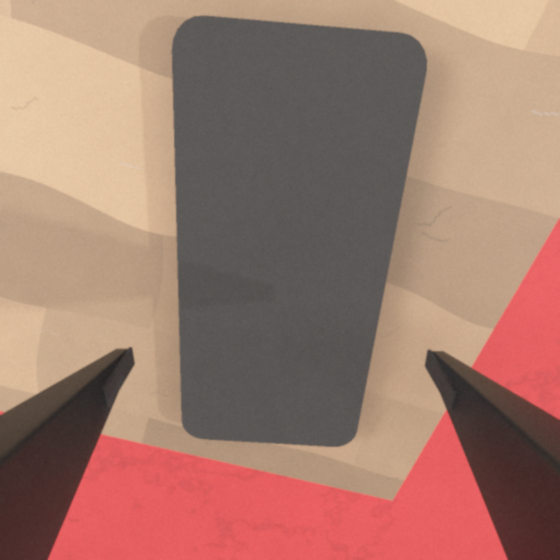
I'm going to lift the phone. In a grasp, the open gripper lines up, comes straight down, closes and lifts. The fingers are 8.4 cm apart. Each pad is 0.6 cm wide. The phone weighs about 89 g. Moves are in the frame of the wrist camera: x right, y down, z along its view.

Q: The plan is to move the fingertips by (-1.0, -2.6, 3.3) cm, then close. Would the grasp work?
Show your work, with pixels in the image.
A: Open fingertips: (140, 267) and (366, 269)
Their height above the table: 0.5 cm
Way in: a finger hits the phone at (372, 266).
Answer: No.

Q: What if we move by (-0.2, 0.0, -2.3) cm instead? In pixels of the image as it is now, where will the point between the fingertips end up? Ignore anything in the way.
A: (270, 377)

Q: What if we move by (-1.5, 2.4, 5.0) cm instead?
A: (244, 391)

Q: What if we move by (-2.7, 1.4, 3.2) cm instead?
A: (206, 377)

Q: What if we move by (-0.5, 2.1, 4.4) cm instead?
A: (267, 387)

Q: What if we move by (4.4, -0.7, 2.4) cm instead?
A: (407, 322)

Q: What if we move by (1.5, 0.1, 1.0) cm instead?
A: (328, 354)

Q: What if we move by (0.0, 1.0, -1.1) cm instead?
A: (279, 403)
